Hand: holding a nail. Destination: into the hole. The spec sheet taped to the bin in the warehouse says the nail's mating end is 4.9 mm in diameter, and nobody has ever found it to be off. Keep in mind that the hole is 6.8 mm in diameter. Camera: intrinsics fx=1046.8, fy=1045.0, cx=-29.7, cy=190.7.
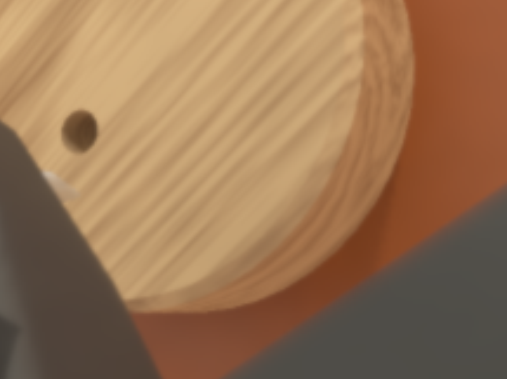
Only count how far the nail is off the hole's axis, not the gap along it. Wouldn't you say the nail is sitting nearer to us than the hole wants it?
Yes
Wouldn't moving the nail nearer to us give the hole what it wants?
No
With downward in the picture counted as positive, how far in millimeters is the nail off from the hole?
+8.9 mm
